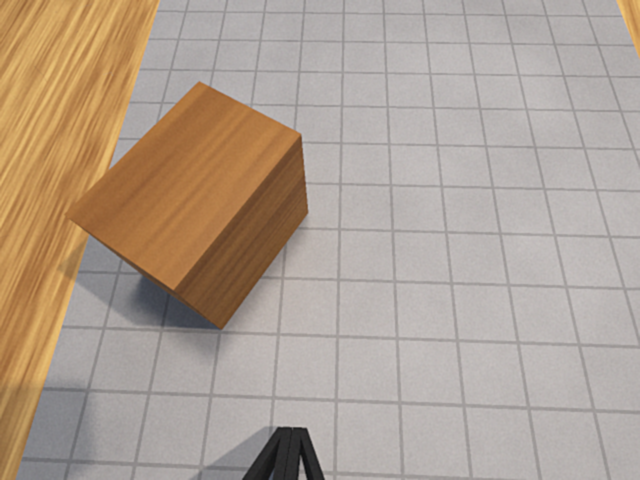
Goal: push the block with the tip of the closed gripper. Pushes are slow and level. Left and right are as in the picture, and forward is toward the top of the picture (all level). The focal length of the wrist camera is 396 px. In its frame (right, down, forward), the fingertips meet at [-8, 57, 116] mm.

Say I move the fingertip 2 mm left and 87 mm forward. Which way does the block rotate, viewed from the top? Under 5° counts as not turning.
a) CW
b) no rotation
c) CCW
c
